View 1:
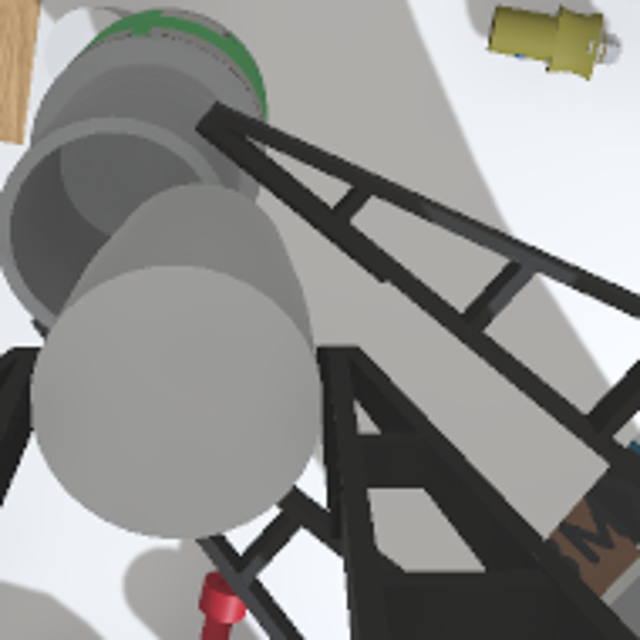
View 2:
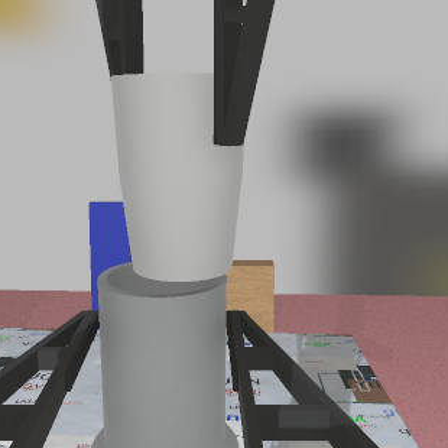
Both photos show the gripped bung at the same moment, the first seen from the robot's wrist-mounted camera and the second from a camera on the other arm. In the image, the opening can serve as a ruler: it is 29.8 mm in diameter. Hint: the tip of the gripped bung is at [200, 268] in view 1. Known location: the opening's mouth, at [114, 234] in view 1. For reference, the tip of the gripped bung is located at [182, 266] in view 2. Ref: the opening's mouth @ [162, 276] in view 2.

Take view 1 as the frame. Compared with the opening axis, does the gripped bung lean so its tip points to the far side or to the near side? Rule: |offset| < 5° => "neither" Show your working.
Tip at [200, 268]
30 mm back along its center line: [185, 350]
If it were straight, that would be at [186, 347]
The difference has a component of 2.9 px to the far side
At about 8.17 px/mm, that's 2.9 / 8.17 = 0.4 mm
Its tail end leans asin(0.4 / 30) = 1° that way, so its tip points to the near side
Answer: neither
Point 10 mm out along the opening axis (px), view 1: [105, 255]
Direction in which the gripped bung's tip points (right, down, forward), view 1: [0.01, -0.20, 0.98]
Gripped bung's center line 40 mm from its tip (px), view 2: [179, 99]
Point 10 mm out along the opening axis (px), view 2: [162, 239]
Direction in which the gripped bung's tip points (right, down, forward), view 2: [0.01, 0.97, 0.23]
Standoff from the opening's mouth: 6.1 mm
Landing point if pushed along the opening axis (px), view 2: [182, 290]
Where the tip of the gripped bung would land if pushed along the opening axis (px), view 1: [202, 255]
